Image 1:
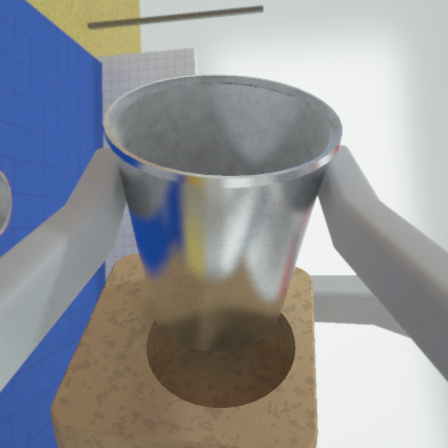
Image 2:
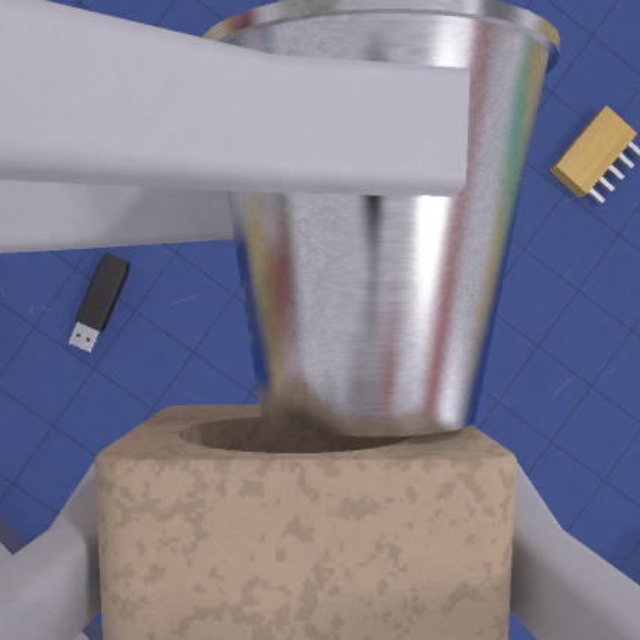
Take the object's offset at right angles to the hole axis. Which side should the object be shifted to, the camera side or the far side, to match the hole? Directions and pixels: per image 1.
The camera side, 12.7 mm.
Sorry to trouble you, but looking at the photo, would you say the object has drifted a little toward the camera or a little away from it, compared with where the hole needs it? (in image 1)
away
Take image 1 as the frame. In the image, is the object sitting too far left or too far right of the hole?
Left
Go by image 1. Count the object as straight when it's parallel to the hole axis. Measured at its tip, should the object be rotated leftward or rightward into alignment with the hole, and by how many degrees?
Rightward, 3°
